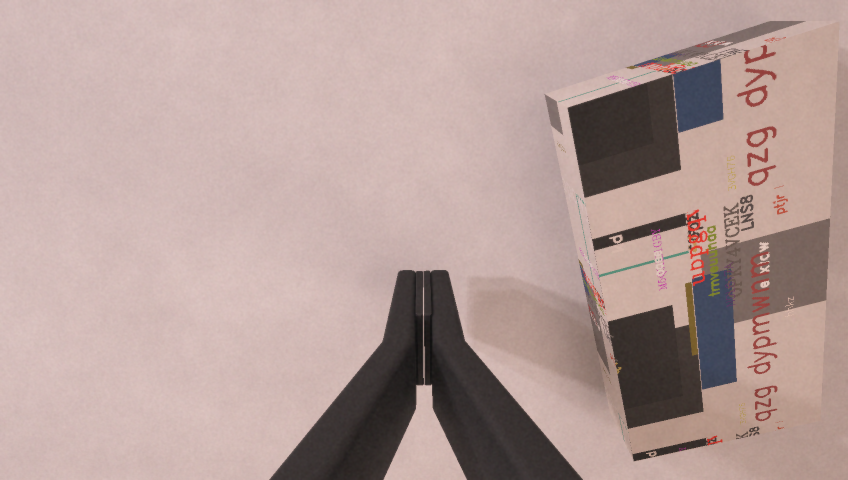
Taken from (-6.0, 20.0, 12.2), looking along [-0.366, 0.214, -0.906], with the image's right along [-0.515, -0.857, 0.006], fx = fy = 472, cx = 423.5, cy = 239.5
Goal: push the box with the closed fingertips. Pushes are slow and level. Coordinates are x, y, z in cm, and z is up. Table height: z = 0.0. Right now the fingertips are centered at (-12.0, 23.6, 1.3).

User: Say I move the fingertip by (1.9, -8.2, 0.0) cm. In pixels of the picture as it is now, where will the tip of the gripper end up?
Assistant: (698, 77)

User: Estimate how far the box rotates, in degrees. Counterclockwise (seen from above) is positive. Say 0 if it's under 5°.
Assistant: -30
